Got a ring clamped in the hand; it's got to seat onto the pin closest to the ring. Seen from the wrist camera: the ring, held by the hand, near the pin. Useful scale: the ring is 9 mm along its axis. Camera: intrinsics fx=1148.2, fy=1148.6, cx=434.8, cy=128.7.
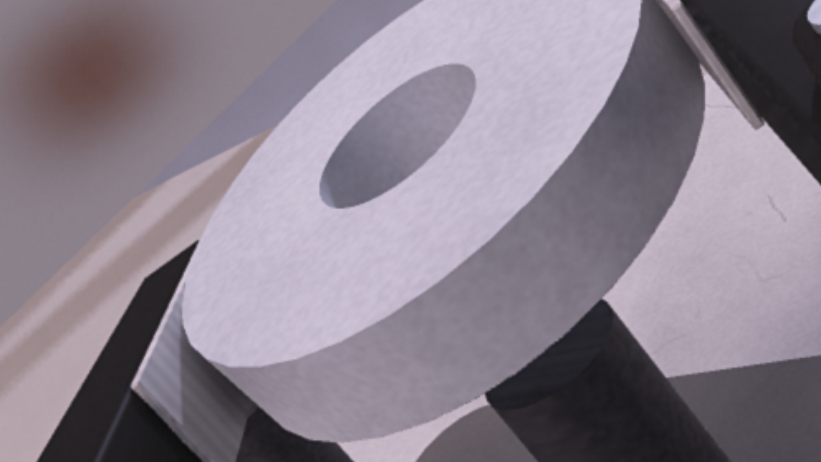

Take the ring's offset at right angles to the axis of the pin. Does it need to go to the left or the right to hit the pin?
left
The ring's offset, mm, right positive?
2 mm
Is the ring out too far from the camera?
Yes
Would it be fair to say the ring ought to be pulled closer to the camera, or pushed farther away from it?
pulled
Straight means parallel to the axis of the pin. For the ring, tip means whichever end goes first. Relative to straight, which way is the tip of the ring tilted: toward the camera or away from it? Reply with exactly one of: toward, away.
away
